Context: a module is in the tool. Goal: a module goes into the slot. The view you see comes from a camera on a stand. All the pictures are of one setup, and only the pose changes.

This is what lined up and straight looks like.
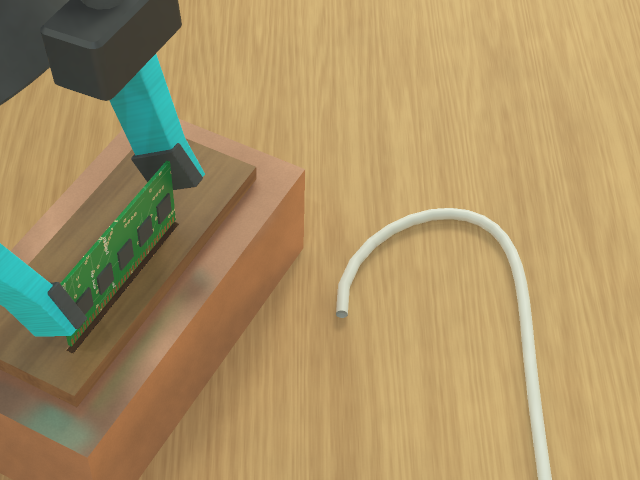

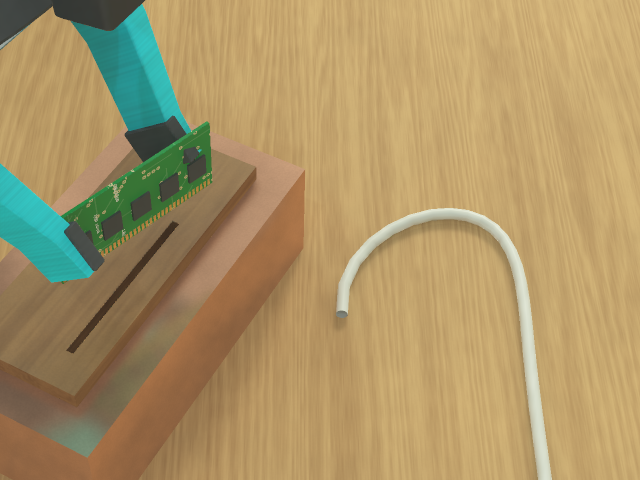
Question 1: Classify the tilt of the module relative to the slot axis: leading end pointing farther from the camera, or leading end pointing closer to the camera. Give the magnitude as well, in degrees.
farther, 3°

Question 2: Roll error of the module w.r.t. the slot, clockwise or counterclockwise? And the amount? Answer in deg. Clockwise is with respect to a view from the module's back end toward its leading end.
clockwise, 18°

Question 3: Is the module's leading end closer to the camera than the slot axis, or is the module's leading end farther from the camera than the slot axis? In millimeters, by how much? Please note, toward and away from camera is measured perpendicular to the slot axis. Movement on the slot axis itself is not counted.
farther, 4.4 mm

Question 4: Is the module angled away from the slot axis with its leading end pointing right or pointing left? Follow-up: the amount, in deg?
0°
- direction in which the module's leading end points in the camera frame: [-0.04, 0.61, 0.79]
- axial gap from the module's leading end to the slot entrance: 26.3 mm

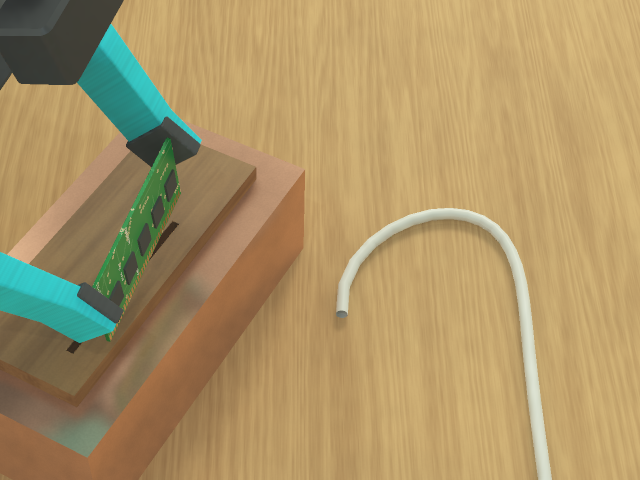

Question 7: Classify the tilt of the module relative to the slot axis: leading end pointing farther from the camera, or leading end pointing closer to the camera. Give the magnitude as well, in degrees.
farther, 4°

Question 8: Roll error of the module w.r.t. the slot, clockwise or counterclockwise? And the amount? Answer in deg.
counterclockwise, 11°

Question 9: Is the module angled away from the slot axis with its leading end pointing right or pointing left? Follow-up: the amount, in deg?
right, 4°
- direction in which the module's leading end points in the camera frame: [0.03, 0.59, 0.81]
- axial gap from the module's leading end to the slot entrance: 12.0 mm

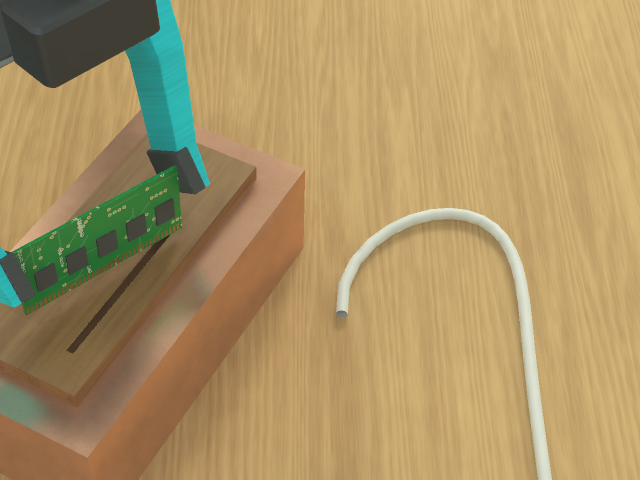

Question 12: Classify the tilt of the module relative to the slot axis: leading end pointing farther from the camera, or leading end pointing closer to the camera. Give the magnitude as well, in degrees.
closer, 2°

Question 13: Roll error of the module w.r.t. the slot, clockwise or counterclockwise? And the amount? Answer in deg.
clockwise, 22°

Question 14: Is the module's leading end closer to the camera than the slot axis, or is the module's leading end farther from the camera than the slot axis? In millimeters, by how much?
farther, 5.3 mm

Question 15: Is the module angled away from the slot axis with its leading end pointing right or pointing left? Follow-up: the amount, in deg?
left, 1°
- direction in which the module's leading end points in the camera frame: [-0.03, 0.68, 0.73]
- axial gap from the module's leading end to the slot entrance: 5.0 mm

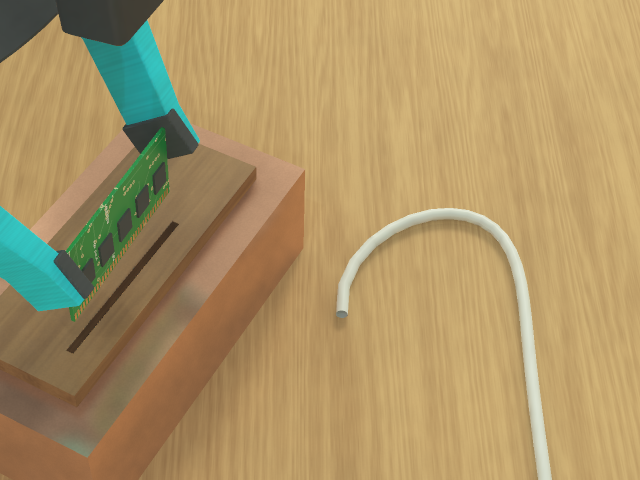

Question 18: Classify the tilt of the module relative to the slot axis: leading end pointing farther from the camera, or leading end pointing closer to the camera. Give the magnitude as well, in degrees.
closer, 1°

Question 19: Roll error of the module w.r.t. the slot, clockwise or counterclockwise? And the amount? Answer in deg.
counterclockwise, 5°

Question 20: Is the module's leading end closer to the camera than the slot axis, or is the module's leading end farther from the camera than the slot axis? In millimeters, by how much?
closer, 2.8 mm

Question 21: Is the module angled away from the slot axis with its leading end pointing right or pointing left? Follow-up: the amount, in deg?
left, 1°
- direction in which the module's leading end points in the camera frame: [-0.04, 0.67, 0.74]
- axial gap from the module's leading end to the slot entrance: 22.6 mm

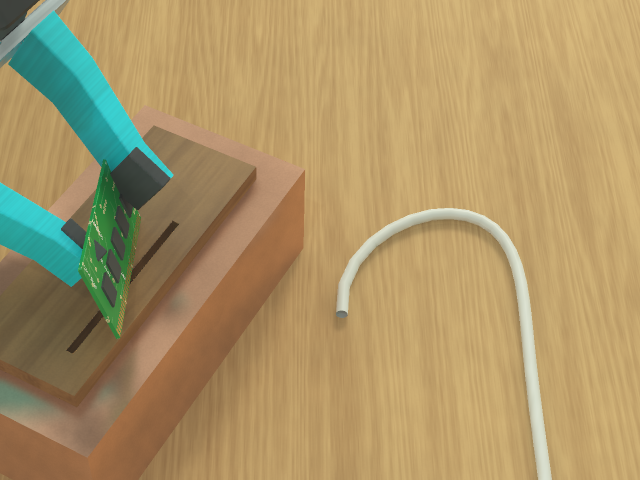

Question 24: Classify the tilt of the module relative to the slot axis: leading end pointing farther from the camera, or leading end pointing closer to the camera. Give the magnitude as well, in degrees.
closer, 15°

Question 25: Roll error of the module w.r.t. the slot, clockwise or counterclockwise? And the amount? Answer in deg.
counterclockwise, 30°

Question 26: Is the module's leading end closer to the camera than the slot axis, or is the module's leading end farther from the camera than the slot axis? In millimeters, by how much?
closer, 2.0 mm

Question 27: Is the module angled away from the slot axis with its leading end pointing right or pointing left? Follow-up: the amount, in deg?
right, 16°
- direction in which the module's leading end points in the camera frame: [0.30, 0.75, 0.59]
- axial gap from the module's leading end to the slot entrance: 7.7 mm
